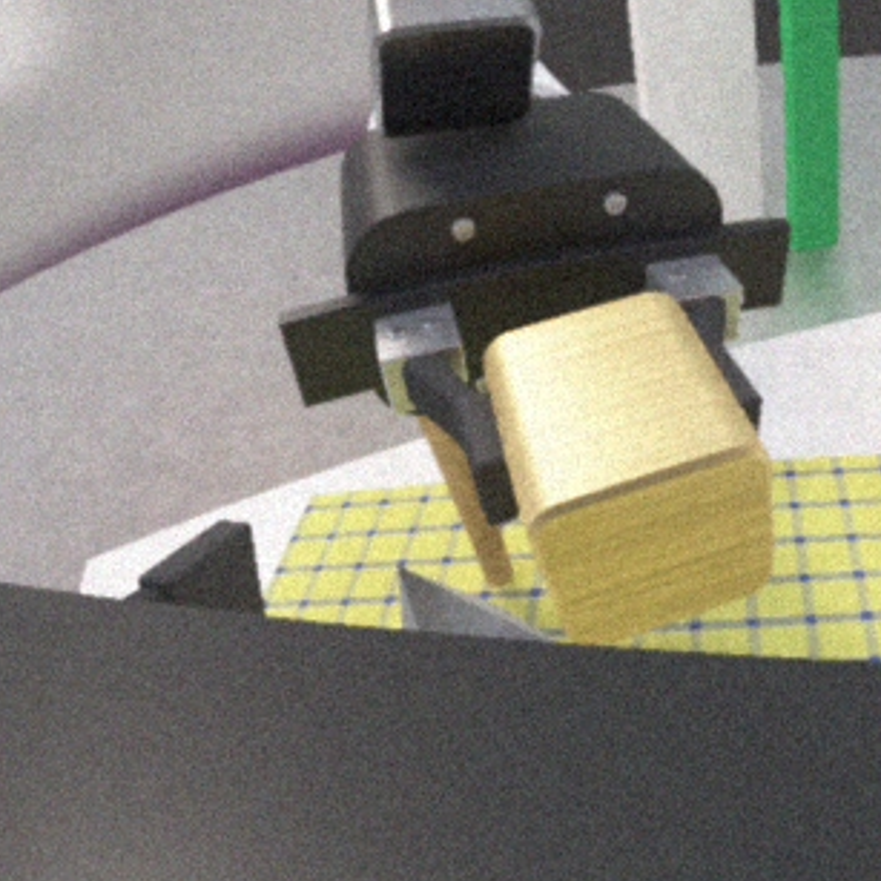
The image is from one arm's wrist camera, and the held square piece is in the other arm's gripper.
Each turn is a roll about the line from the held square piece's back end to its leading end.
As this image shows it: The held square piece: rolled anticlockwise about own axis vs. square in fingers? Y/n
yes
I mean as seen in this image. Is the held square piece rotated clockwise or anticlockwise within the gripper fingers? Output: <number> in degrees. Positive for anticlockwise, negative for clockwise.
+8
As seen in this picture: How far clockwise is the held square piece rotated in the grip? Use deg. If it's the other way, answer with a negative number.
-8
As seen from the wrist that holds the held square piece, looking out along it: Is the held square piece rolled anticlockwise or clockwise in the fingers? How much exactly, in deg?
clockwise, 8°
